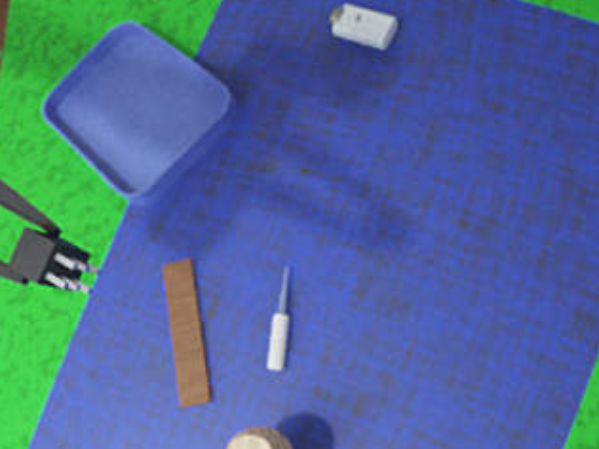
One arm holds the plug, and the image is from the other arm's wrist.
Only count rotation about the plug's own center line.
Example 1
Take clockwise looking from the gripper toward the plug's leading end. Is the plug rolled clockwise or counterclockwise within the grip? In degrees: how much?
clockwise, 14°
